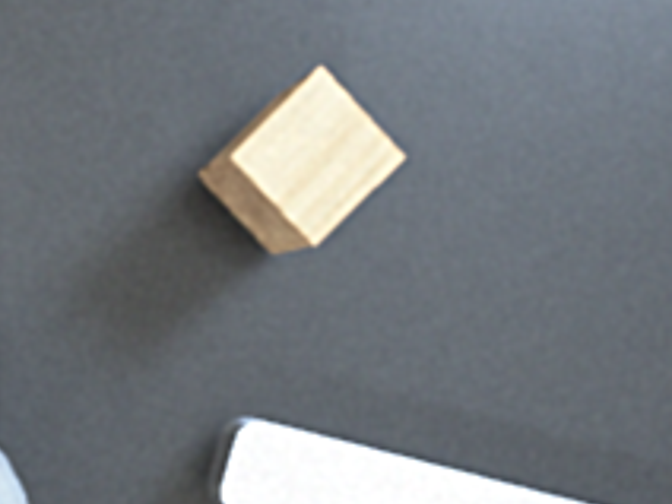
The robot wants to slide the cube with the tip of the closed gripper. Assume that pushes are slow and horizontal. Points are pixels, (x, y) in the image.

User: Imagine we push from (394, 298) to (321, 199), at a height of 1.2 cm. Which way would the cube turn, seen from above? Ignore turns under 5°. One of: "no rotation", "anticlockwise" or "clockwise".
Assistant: no rotation

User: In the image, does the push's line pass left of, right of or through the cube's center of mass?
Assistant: Through it

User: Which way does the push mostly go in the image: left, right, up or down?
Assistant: up
